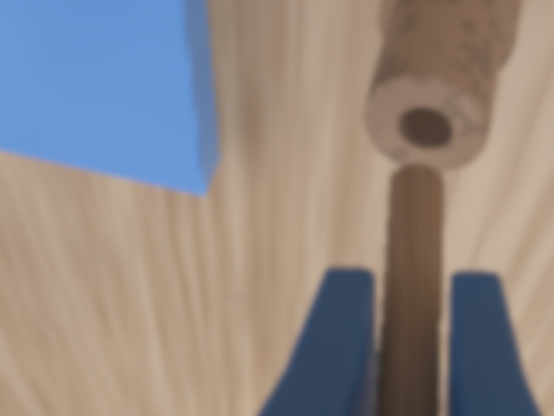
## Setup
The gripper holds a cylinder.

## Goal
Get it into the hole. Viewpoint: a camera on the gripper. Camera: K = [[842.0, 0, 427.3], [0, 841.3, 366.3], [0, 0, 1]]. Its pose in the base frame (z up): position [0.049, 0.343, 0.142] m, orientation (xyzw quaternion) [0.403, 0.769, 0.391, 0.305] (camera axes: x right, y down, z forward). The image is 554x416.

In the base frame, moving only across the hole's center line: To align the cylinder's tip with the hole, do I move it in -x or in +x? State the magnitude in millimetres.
-x, 1.2 mm
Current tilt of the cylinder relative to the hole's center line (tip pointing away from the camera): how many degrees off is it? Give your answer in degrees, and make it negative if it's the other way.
1
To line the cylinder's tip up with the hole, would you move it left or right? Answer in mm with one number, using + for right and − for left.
-0.5
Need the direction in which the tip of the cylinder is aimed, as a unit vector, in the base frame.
[0.07, -0.11, -0.99]
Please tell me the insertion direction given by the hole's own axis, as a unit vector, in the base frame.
[0.00, 0.00, -1.00]
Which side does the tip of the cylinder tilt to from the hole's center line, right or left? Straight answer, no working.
left
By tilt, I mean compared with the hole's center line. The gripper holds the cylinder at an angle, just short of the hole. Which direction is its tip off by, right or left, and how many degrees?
Left, 7 degrees
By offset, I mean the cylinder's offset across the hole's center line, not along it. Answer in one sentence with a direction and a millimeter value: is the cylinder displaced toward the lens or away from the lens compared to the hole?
It is displaced 1.4 mm away from the lens.
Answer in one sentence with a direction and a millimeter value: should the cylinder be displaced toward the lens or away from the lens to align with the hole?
It should be displaced 1.4 mm toward the lens.
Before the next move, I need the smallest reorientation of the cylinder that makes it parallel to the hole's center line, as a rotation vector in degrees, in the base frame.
[6, 4, 0]
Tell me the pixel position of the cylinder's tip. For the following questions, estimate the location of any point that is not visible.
[417, 180]
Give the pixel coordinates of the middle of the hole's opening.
[425, 129]
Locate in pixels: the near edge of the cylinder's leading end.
[420, 163]
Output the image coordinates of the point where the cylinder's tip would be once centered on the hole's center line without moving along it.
[415, 173]
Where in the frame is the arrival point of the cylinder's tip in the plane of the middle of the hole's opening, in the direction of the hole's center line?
[426, 136]
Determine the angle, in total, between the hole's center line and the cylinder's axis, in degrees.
8 deg
